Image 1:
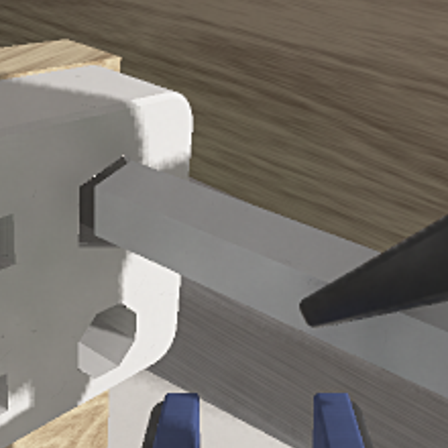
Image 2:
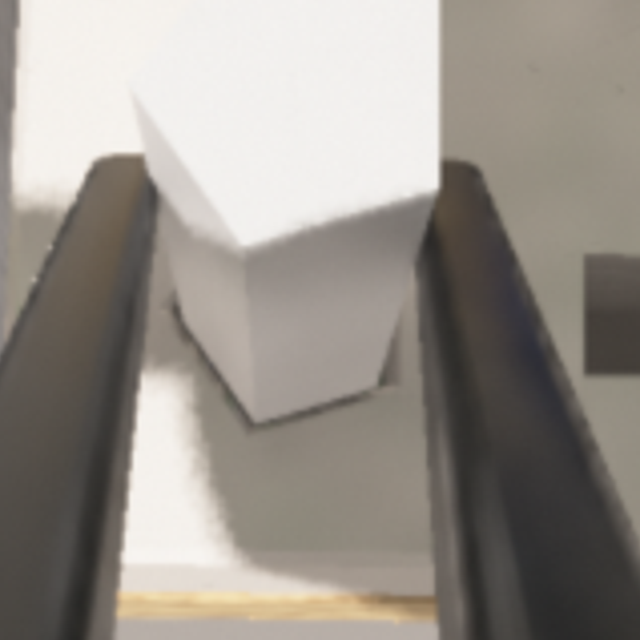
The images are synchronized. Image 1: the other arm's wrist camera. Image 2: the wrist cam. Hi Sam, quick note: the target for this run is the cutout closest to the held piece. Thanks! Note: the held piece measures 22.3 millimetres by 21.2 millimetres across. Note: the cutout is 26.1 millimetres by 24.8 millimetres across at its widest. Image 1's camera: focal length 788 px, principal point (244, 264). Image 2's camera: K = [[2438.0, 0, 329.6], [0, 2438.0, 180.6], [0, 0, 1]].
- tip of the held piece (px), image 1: (121, 202)
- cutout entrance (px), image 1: (112, 205)
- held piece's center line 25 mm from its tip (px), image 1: (189, 230)
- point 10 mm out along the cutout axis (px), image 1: (138, 218)
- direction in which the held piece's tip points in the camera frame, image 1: [-0.77, -0.33, 0.55]
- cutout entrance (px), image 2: (292, 310)
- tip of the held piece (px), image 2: (290, 323)
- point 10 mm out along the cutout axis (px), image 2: (291, 291)
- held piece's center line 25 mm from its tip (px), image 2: (292, 284)
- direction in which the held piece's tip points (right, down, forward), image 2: [-0.02, 0.21, 0.98]
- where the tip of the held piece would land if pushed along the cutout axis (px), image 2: (291, 329)
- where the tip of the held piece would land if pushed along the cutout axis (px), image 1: (113, 198)
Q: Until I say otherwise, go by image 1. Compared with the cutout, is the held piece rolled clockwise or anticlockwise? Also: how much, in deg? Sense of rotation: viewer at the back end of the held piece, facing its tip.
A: 0°
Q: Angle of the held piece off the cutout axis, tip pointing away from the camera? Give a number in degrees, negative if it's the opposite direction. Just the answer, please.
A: +2
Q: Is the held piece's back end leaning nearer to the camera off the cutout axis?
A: yes
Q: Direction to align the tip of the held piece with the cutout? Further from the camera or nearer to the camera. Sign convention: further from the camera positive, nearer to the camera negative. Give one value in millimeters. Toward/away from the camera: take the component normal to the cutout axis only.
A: +1
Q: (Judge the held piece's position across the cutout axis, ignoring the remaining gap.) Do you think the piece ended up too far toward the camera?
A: Yes
